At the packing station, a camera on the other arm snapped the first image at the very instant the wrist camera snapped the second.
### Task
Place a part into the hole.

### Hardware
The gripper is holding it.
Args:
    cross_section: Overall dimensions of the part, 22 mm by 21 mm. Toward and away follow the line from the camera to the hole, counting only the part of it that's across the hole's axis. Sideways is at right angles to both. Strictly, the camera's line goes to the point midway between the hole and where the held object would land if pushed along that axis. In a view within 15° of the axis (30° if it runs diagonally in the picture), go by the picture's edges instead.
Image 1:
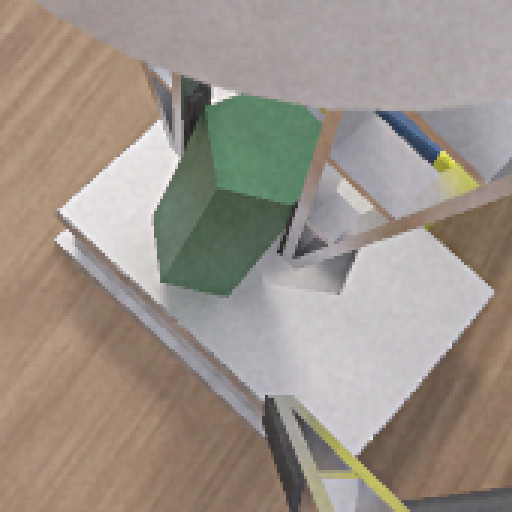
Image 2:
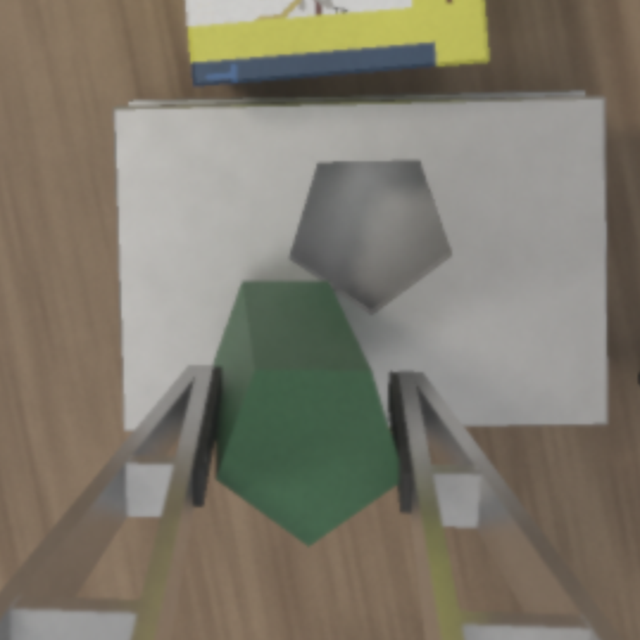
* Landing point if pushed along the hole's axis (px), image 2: x=284, y=338
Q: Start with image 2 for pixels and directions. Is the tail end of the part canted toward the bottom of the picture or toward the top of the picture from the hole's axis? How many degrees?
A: 0.3° up
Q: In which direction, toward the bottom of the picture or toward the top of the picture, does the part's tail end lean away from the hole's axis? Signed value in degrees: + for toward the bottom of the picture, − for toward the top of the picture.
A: -0.3
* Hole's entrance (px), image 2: x=370, y=230
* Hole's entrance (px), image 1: x=306, y=238
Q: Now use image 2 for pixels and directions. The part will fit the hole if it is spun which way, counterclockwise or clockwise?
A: counterclockwise
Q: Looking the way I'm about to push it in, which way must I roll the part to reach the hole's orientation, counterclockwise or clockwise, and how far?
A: Counterclockwise, 2.8°.
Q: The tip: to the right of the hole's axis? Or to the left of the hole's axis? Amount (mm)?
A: 13.5 mm left
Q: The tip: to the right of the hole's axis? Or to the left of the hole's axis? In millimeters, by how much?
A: 13.5 mm left
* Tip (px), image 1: x=201, y=246
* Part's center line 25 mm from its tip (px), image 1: x=230, y=202
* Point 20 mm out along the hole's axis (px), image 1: x=329, y=198
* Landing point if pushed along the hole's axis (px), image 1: x=201, y=248
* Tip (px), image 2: x=284, y=339
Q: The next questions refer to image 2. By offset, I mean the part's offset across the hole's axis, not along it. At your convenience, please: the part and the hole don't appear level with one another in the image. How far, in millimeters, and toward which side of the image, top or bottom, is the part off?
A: Toward the bottom, 17.2 mm
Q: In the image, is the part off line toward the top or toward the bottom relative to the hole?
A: Toward the bottom
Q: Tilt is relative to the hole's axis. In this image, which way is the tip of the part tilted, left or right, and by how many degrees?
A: Left, 5.3 degrees
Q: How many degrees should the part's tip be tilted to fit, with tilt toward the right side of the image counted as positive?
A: 5.3°
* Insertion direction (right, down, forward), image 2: [0.03, -0.06, 1.00]
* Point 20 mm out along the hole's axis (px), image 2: x=375, y=253
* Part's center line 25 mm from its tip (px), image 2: x=295, y=384
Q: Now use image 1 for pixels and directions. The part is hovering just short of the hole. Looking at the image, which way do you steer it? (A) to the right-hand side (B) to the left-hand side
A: A
